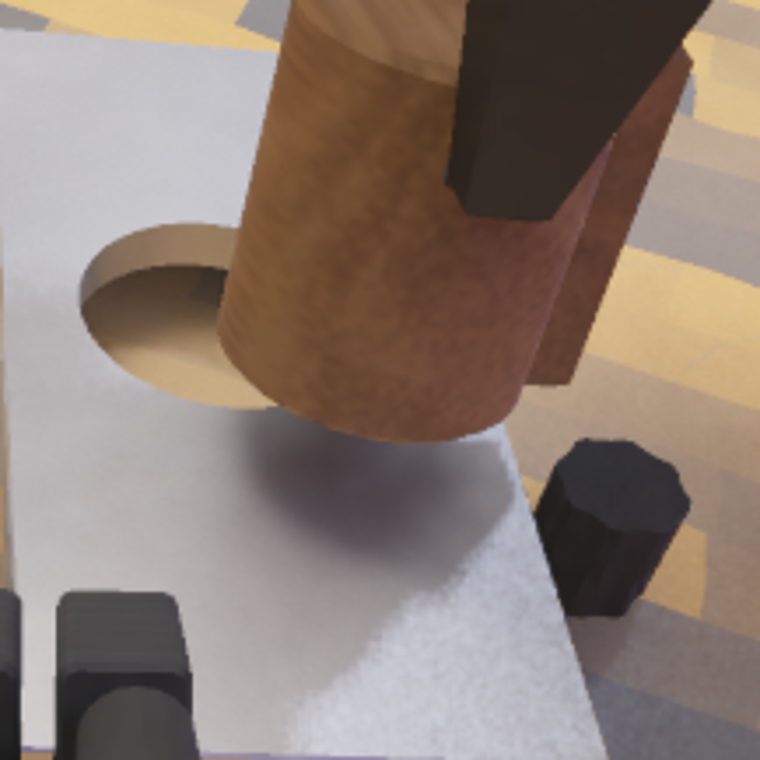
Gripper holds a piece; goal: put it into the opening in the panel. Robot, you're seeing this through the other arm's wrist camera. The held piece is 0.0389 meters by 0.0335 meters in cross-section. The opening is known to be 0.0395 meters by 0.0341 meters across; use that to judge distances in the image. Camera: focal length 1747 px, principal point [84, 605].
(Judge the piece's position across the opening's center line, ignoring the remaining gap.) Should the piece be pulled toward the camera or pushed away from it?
pushed
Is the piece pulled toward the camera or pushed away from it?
pulled
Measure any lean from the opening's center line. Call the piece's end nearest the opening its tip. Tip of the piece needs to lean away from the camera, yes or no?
Yes
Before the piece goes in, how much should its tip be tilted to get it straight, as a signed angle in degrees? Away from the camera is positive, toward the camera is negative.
+10°
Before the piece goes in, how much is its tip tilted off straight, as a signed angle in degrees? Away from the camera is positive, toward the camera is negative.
-10°
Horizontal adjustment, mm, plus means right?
-18 mm
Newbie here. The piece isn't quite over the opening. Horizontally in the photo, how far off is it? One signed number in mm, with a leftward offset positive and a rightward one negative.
-18 mm
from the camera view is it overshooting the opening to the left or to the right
to the right
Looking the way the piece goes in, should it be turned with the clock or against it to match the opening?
With it
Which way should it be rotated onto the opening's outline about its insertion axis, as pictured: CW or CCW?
CW
